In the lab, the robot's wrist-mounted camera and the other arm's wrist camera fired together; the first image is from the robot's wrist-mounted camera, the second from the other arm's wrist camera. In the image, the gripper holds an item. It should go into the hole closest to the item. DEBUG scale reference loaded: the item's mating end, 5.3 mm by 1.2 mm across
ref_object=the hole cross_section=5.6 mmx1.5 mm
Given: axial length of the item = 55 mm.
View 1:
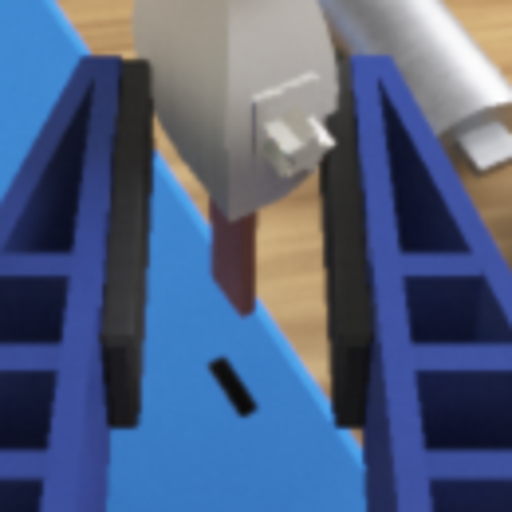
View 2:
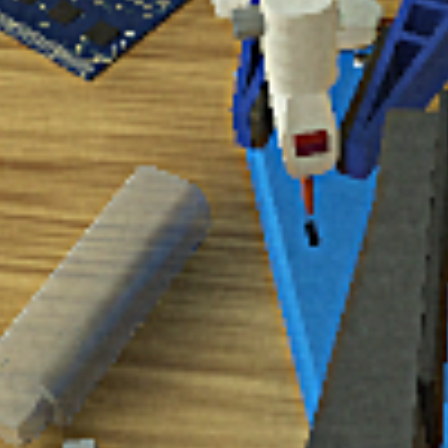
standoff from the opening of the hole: 10.7 mm
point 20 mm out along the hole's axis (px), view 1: (251, 257)
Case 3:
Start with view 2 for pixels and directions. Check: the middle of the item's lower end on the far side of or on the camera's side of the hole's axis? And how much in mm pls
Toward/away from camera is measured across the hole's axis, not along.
2.4 mm to the camera's side
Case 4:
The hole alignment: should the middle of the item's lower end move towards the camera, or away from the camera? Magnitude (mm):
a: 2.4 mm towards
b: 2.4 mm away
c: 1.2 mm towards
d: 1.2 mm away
b
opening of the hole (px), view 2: (312, 233)
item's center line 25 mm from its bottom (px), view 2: (303, 118)
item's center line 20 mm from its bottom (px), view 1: (232, 125)
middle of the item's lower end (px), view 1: (233, 296)
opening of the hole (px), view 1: (232, 386)
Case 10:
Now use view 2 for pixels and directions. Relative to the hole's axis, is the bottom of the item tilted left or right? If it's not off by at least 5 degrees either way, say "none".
none
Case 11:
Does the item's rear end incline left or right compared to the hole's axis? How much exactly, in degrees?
1.2 degrees right
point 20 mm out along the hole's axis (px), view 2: (305, 158)
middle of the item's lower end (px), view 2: (308, 205)
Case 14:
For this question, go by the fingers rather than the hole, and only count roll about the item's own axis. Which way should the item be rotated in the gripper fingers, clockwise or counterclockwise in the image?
Clockwise
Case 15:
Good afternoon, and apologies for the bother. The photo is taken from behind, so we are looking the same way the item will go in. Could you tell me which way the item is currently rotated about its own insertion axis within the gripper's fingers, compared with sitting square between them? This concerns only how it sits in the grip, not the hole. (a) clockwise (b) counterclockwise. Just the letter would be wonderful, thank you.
b
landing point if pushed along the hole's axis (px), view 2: (311, 243)
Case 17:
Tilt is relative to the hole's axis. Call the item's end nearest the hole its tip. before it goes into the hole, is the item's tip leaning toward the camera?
no
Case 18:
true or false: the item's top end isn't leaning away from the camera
true
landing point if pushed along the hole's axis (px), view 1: (224, 362)
